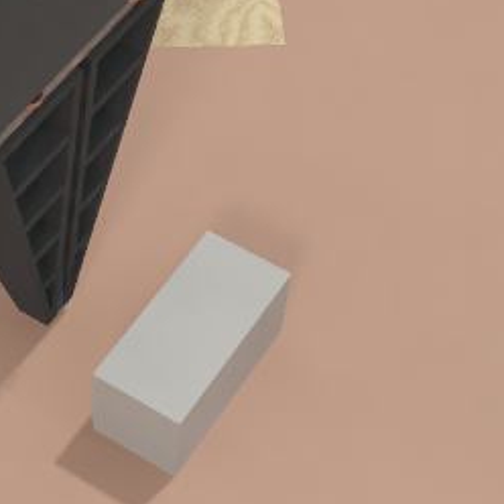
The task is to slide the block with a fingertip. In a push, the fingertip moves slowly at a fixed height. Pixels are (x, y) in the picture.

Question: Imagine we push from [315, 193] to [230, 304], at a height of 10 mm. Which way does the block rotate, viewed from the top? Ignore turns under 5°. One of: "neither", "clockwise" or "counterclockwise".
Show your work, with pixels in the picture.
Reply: In the picture, it goes mostly down.
The center of mass is at [191, 351]. Projected to the push's height, it's at [191, 356].
The push's line passes through the center of mass.
Pushing down, through the center of mass, slides it with almost no turn.
Answer: neither
